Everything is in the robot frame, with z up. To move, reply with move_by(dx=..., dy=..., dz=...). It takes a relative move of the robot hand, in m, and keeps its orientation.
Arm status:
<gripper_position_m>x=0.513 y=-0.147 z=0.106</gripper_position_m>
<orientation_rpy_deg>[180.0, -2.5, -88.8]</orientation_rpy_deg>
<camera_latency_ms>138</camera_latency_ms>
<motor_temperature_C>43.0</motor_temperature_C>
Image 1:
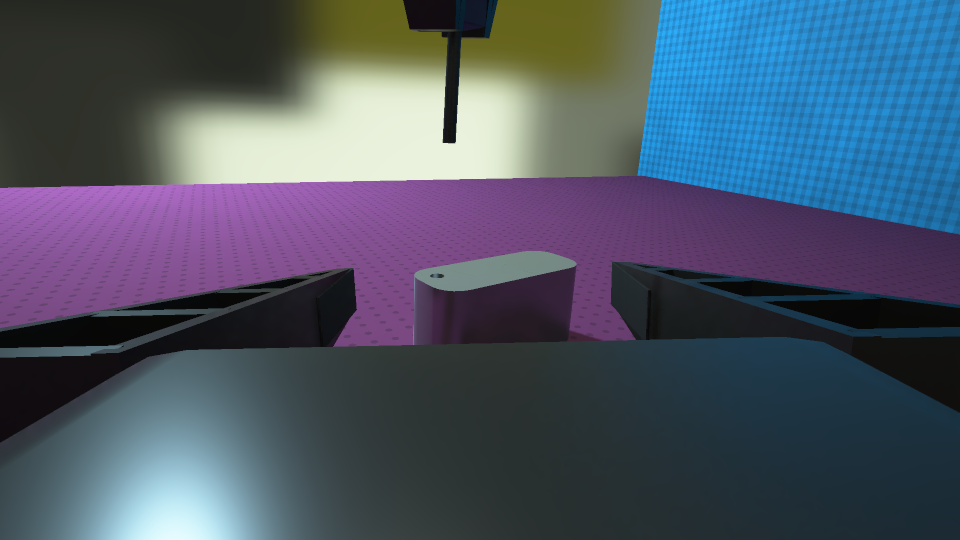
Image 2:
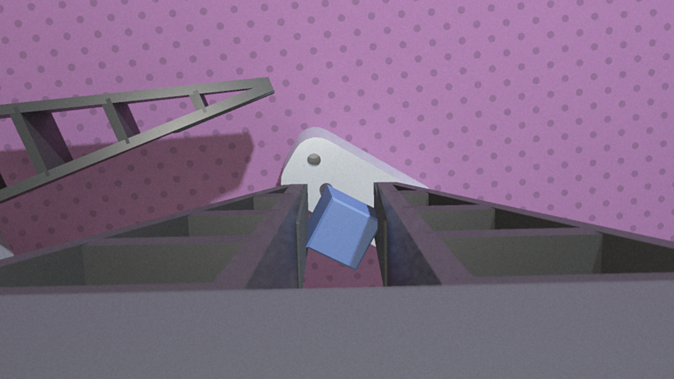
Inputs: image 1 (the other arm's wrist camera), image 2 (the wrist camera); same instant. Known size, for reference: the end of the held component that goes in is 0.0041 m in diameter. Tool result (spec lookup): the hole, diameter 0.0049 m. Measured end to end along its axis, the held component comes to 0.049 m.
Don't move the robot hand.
move_by(dx=0.000, dy=0.000, dz=0.000)
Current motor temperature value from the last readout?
43.0 C
